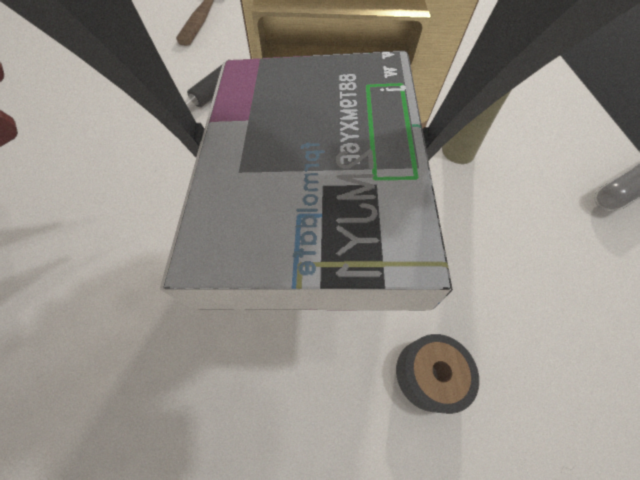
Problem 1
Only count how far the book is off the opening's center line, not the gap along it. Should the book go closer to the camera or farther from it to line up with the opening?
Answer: Farther
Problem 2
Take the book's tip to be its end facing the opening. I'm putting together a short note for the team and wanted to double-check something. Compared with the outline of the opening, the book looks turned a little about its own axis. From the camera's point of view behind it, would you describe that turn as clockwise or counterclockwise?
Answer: Counterclockwise
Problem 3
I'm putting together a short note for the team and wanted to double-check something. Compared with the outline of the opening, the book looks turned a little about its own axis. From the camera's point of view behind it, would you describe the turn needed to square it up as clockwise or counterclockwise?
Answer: Clockwise
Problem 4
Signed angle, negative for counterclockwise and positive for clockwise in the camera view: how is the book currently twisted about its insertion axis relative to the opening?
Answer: -5°
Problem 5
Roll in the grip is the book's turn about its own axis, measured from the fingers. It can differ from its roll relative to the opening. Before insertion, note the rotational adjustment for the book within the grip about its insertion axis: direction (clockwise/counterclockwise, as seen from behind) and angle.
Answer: Clockwise, 5°
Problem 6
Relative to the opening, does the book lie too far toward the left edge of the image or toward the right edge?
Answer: It lies too far toward the left edge.
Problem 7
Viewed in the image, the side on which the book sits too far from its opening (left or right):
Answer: Left
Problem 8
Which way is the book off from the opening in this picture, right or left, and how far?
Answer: Left, 10.5 mm
